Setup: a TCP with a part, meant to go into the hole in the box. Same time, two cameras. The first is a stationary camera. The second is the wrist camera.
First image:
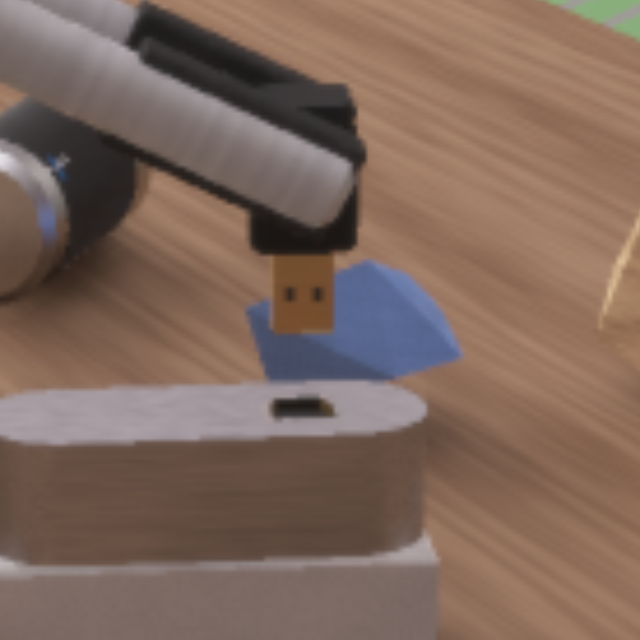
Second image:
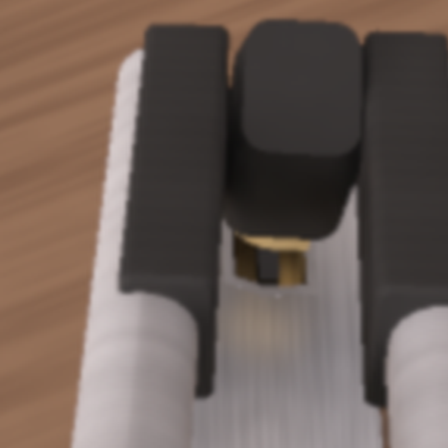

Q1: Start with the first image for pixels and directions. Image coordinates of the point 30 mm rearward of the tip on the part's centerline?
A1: [303, 111]
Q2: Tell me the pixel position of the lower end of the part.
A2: [301, 324]
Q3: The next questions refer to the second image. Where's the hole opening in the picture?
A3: [268, 248]
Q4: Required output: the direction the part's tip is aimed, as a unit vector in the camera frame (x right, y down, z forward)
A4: [-0.01, 0.36, 0.93]
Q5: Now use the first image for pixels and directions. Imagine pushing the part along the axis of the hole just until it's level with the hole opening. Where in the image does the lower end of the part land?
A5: [300, 407]
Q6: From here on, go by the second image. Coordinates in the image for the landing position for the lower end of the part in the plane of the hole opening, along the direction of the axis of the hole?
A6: [268, 249]
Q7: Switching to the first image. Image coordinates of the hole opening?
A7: [301, 407]
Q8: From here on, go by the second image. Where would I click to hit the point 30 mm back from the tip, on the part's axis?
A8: [300, 96]
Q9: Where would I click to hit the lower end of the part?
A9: [272, 211]
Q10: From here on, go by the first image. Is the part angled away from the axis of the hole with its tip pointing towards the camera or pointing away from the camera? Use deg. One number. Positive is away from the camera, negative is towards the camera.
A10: 3
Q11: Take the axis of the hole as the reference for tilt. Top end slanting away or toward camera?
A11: toward
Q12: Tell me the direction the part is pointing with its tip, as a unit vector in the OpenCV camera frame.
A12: [0.06, 0.91, 0.41]
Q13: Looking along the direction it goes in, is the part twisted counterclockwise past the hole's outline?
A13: No.
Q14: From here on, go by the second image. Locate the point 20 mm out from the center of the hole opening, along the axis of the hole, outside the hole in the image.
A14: [275, 182]
